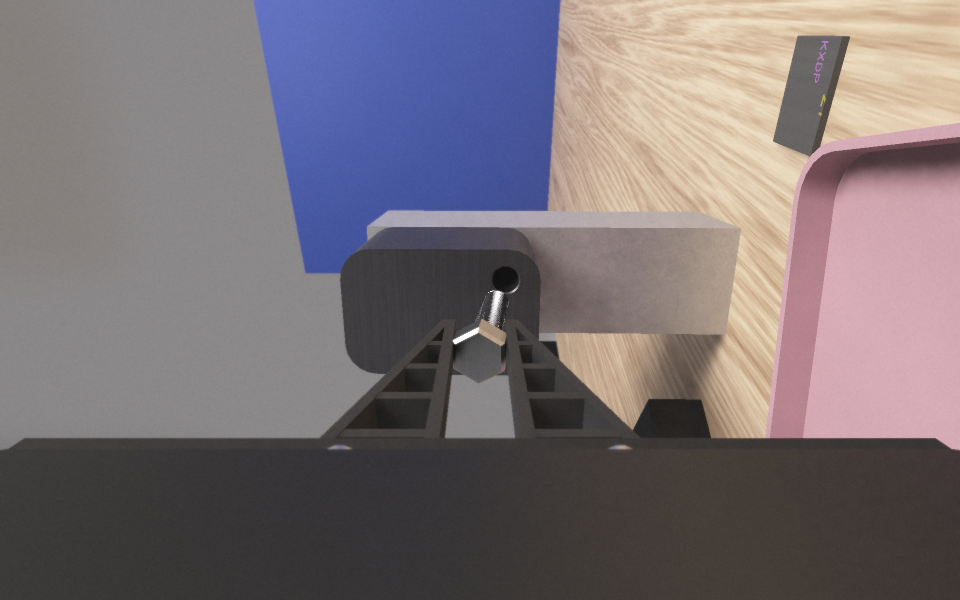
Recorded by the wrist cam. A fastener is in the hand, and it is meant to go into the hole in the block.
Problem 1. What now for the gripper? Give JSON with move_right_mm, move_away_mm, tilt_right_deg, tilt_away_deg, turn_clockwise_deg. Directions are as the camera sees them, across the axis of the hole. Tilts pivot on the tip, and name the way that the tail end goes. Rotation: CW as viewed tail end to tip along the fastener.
{"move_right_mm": 3.2, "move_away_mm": -5.0, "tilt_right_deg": 6, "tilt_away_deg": 0, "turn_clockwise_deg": 0}

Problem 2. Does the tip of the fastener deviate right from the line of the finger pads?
Yes

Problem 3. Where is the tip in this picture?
[496, 301]

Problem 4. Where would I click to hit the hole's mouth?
[505, 280]

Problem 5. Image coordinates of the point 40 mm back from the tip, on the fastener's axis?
[480, 351]

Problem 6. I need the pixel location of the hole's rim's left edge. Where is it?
[492, 280]

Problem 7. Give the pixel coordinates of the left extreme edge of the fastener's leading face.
[484, 301]

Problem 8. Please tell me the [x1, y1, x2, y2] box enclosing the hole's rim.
[492, 267, 518, 292]

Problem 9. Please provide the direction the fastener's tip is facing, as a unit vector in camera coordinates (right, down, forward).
[0.13, -0.30, 0.95]

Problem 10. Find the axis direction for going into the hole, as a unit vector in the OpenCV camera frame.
[0.03, -0.30, 0.95]

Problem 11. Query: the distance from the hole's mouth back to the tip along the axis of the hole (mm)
7 mm

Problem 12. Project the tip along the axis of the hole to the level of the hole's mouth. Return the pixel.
[496, 295]
